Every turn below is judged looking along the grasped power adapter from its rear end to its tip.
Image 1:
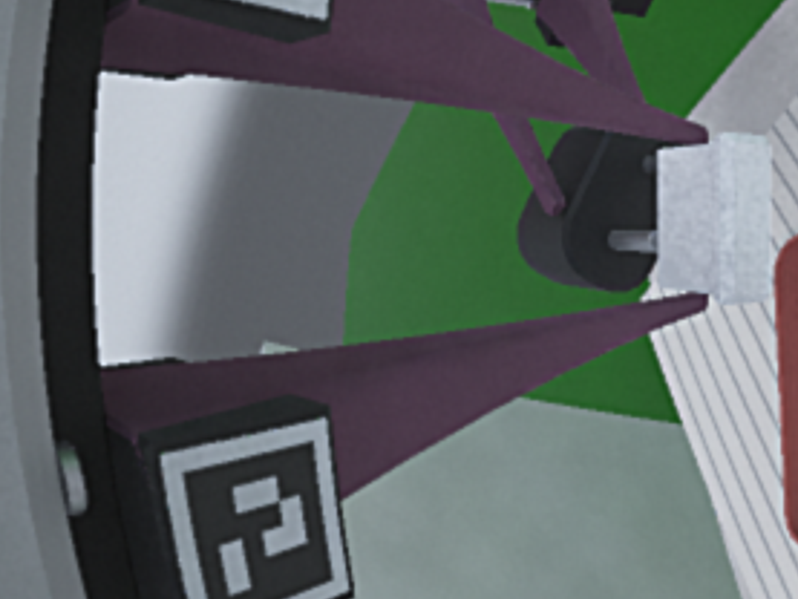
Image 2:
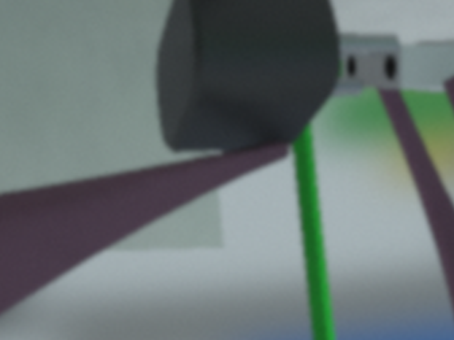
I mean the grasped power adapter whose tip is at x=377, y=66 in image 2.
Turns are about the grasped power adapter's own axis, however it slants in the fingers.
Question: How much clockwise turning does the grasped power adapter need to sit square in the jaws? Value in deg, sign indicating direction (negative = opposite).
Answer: 28
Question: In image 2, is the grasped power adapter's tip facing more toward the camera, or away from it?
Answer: away
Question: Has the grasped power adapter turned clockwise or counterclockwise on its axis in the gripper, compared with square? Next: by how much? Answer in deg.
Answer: counterclockwise, 28 degrees
